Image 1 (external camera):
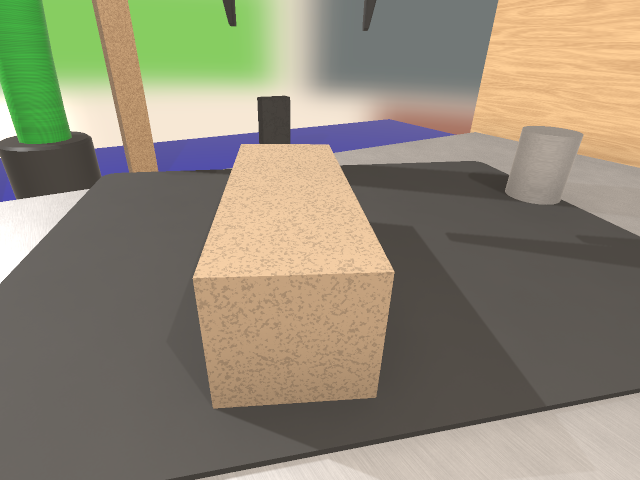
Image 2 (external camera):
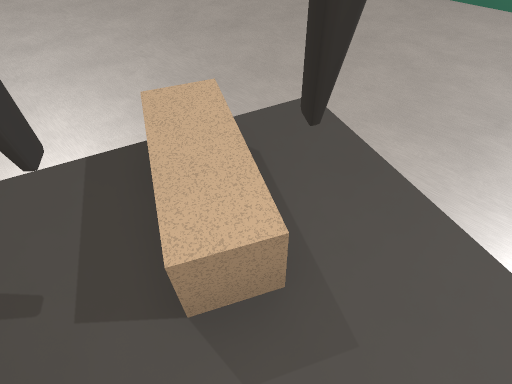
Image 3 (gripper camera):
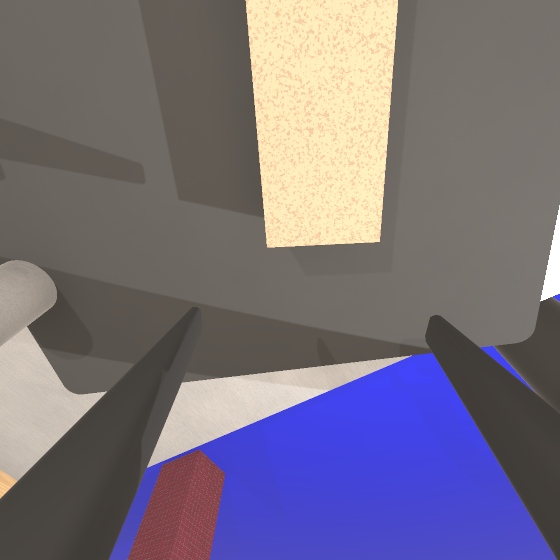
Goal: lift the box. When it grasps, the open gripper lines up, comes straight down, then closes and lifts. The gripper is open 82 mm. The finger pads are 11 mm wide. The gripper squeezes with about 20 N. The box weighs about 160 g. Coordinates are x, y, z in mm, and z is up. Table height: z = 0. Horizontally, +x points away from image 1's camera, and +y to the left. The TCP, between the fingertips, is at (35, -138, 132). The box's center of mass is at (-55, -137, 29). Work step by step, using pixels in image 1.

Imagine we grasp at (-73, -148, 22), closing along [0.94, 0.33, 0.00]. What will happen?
Open fingertips: (287, 230) and (335, 311)
Their height above the table: 22 mm
Way in: a finger hits the box at (278, 172).
Answer: A finger hits the box on the way in.
